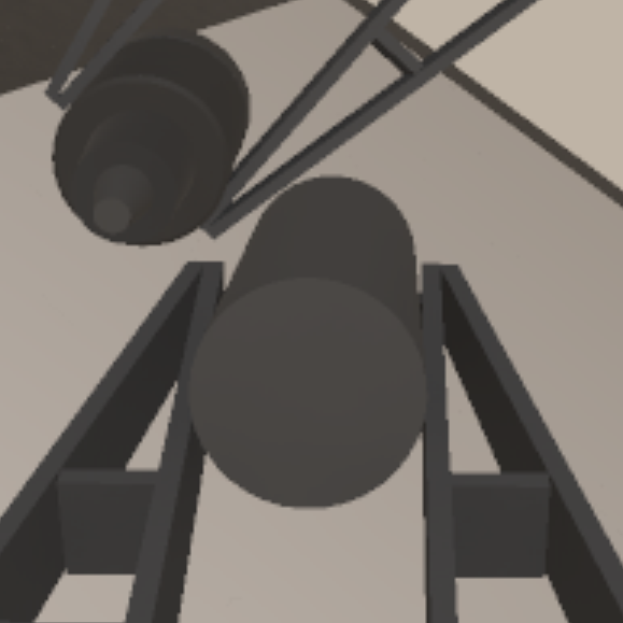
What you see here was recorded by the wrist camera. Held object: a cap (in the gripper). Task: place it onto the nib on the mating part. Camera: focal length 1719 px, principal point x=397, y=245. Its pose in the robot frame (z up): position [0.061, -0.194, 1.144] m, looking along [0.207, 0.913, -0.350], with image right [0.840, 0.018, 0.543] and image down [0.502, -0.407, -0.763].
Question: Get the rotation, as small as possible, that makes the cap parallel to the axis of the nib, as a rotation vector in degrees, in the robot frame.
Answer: [7, 0, 4]
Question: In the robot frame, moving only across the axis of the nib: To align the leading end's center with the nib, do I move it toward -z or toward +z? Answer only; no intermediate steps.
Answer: -z
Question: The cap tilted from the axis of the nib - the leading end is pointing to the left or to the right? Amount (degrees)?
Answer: Right, 2°
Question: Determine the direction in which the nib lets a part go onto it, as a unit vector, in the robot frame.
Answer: [0.04, 0.99, -0.10]
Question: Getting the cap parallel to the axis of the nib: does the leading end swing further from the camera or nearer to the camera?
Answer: Nearer
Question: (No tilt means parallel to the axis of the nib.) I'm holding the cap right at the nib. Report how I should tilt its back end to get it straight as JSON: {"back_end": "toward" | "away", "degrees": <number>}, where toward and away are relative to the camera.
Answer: {"back_end": "away", "degrees": 7}
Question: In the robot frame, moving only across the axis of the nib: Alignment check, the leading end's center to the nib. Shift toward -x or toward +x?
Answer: -x
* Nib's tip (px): x=111, y=215
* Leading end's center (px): x=332, y=257
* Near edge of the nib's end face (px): x=116, y=199
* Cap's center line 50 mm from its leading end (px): x=308, y=390
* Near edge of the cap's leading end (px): x=358, y=179
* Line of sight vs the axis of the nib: 19°
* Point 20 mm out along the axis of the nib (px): x=75, y=282
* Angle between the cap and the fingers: 18°
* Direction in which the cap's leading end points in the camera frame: [0.00, -0.17, 0.99]
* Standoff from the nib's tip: 0.36 cm
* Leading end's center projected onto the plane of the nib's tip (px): x=333, y=246
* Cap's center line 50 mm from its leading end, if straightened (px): x=307, y=484
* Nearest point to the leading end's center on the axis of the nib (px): x=105, y=226
